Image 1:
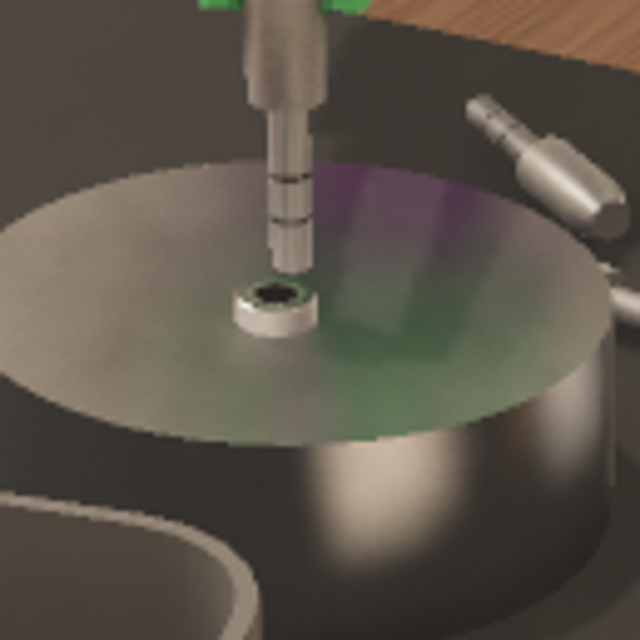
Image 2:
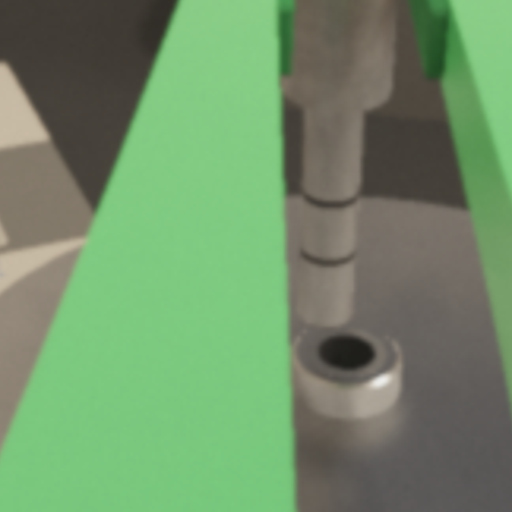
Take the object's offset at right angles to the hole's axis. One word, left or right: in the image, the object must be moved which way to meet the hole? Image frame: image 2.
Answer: right
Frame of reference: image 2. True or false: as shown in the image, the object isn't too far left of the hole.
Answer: False
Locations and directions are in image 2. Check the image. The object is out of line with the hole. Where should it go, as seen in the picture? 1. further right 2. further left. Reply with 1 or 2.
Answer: 1
